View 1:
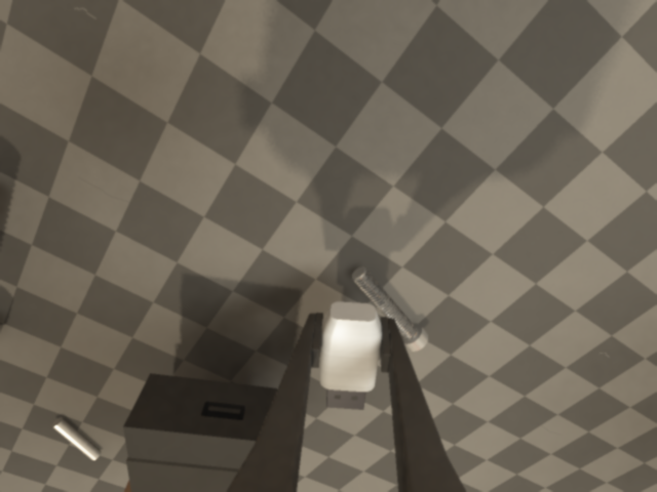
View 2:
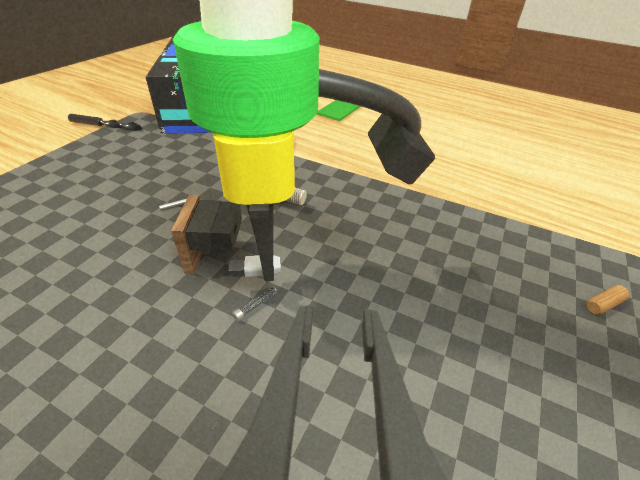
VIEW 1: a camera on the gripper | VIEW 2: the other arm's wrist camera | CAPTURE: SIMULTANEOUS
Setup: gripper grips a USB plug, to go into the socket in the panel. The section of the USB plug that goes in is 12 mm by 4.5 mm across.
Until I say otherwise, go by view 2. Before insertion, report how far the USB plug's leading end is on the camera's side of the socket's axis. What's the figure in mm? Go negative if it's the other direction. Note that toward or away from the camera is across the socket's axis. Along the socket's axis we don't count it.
22.5
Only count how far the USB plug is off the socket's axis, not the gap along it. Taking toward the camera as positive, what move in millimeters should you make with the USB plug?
-22.5 mm
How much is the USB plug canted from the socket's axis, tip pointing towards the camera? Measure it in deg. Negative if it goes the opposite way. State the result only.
5
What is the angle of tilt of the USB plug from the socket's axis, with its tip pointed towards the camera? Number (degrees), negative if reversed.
5
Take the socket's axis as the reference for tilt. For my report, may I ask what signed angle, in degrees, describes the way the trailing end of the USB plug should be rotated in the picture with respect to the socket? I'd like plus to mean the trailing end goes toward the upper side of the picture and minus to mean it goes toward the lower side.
-5°
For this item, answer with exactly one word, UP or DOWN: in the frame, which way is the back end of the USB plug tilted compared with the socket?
UP
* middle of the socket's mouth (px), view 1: (223, 410)
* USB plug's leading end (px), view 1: (345, 403)
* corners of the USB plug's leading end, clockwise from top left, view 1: (326, 396), (363, 398), (363, 410), (326, 407)
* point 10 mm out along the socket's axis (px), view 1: (224, 389)
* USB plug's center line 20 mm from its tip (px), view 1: (348, 359)
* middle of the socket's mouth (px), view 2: (235, 229)
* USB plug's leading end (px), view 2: (229, 267)
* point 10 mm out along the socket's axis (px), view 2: (247, 230)
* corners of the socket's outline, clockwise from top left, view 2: (236, 222), (236, 226), (233, 236), (233, 232)
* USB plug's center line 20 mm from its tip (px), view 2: (255, 266)
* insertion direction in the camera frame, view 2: [-1.00, -0.04, 0.00]
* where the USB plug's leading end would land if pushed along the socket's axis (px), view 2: (226, 267)
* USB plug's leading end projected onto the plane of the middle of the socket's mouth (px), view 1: (343, 407)
